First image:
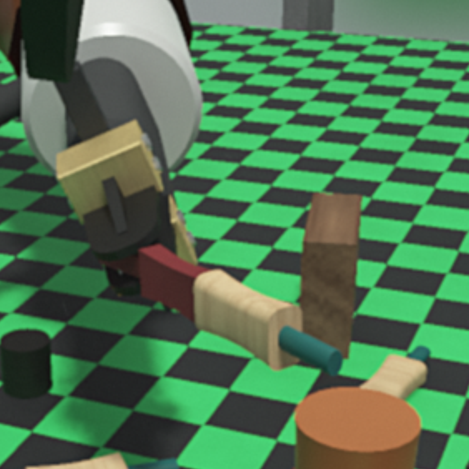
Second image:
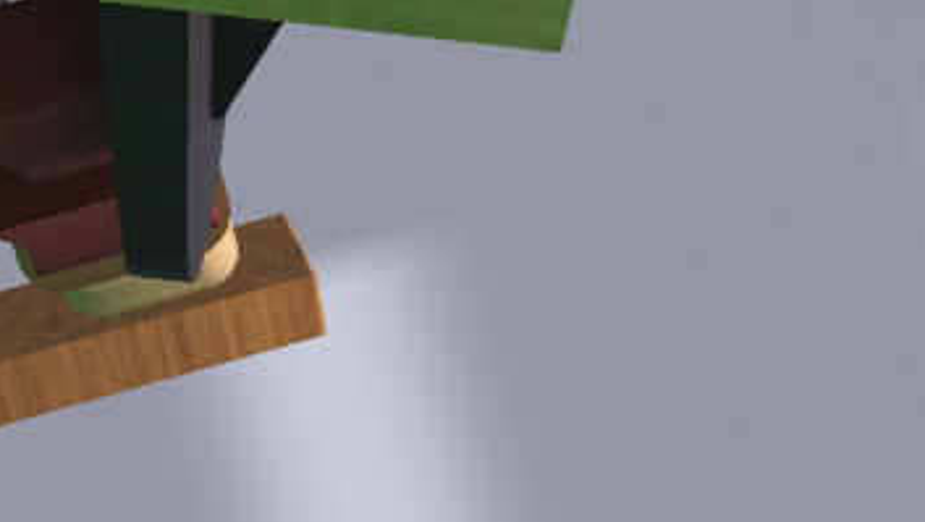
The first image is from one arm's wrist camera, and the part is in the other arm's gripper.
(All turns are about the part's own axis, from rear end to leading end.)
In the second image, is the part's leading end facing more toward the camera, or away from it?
away
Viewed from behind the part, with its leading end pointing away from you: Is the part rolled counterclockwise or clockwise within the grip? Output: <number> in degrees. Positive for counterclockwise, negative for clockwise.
22.3
